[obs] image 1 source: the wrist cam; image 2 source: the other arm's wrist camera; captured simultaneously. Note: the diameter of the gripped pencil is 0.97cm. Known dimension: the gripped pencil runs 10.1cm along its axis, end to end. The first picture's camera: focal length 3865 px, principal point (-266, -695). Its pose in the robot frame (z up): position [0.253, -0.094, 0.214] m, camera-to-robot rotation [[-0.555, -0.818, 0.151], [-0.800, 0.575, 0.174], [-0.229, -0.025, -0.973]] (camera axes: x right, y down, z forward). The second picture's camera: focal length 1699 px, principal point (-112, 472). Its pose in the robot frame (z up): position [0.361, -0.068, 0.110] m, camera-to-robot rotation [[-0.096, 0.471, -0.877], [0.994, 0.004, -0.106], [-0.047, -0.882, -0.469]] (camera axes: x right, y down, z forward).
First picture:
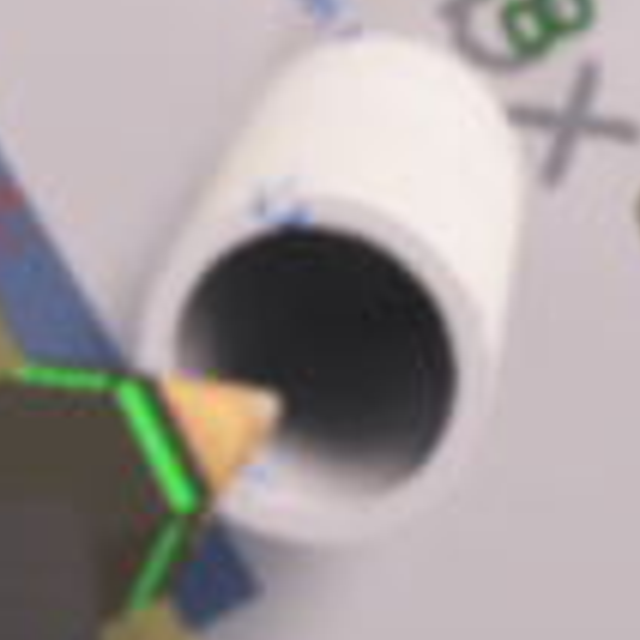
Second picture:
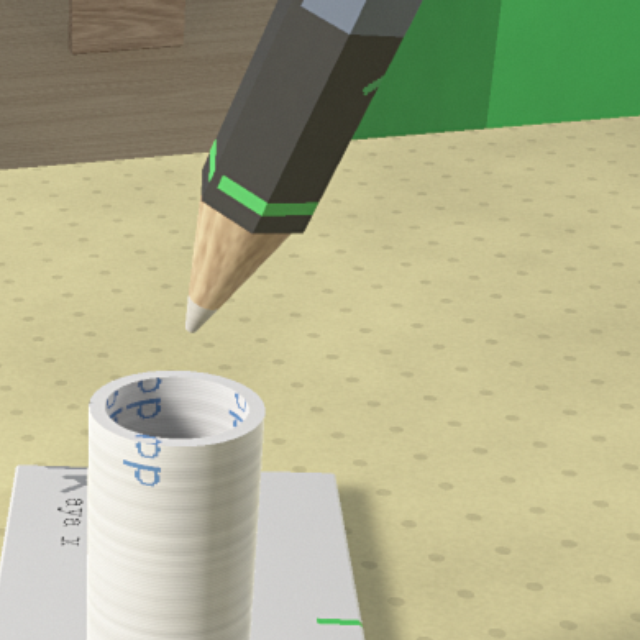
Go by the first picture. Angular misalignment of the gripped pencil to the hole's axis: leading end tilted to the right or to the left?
right
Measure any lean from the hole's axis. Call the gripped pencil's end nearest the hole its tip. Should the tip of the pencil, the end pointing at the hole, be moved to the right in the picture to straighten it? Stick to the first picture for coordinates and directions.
No
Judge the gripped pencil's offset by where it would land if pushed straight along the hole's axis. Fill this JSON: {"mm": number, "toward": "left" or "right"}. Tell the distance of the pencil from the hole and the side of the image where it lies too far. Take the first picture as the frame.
{"mm": 1.2, "toward": "left"}
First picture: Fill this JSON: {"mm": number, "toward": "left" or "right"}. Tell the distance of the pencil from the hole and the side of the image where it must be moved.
{"mm": 1.2, "toward": "right"}
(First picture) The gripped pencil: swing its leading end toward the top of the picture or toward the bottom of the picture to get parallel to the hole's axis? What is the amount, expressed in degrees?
0°
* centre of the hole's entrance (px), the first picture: (313, 366)
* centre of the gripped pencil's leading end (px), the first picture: (268, 406)
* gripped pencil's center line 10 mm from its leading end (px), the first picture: (147, 459)
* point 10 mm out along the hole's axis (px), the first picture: (293, 426)
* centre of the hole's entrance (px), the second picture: (176, 406)
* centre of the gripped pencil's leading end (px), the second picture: (190, 329)
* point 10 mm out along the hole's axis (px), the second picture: (180, 299)
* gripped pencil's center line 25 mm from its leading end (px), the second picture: (314, 71)
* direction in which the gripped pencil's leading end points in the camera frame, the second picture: [-0.25, 0.71, 0.66]
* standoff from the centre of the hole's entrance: 7.6 mm
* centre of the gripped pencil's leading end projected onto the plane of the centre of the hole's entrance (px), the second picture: (187, 410)
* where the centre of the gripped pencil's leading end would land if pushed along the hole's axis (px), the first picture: (285, 361)
